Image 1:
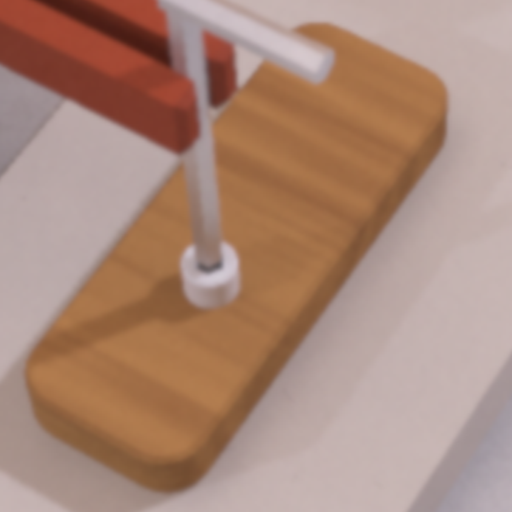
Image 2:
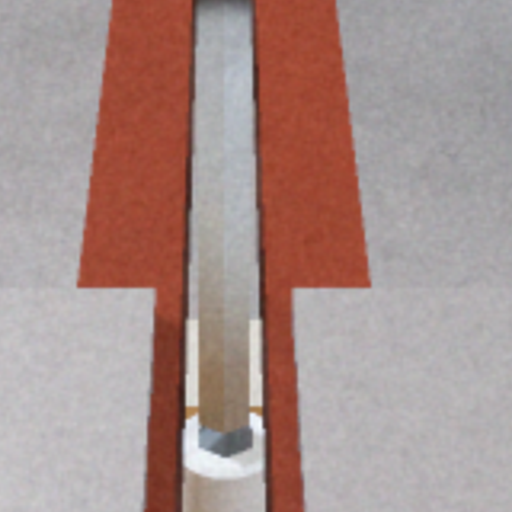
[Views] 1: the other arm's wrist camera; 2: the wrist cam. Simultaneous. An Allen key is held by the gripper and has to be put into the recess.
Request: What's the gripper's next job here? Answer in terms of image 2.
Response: It's lined up and straight, so slide it straight in.
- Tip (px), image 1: (209, 254)
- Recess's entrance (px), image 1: (209, 261)
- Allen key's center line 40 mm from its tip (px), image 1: (189, 62)
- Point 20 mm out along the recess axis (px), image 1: (199, 172)
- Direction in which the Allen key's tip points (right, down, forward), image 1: [0.01, 0.54, 0.84]
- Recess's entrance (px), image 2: (225, 437)
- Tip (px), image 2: (224, 417)
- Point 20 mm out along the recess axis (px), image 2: (225, 172)
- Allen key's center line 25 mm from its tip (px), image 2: (224, 80)
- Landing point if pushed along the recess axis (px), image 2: (224, 437)
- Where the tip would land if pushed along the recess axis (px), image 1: (209, 261)
